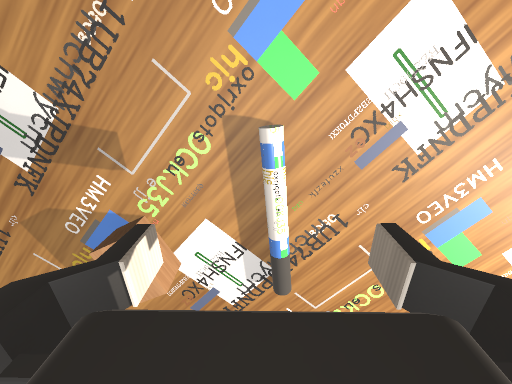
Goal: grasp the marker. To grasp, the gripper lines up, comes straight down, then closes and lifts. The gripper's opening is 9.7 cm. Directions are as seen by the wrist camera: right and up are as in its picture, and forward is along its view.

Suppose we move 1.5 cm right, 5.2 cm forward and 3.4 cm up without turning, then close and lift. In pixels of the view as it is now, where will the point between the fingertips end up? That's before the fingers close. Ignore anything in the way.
[282, 177]

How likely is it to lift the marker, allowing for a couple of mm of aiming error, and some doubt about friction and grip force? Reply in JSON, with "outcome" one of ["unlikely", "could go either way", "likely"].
{"outcome": "could go either way"}

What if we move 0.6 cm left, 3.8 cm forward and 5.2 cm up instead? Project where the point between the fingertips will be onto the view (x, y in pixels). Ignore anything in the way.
[251, 146]

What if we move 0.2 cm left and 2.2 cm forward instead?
[258, 234]

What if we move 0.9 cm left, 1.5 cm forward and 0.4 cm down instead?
[246, 244]

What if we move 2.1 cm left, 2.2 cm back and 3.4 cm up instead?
[207, 163]

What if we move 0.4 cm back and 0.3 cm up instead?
[264, 238]

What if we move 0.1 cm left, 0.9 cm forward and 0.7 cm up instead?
[261, 226]

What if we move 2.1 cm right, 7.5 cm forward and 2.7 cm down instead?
[287, 256]

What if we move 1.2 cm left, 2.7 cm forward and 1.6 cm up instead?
[241, 206]
